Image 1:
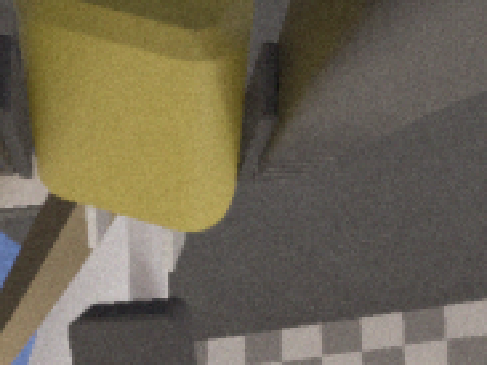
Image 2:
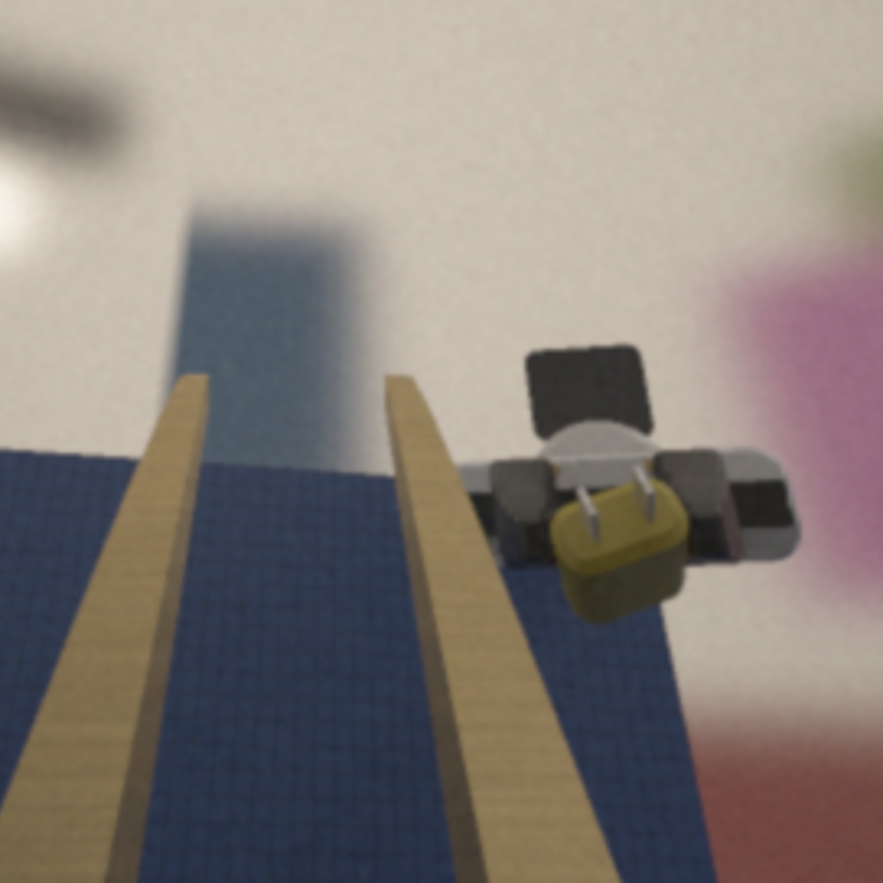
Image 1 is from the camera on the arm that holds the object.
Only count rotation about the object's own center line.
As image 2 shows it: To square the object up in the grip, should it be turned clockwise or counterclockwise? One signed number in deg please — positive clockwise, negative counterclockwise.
18
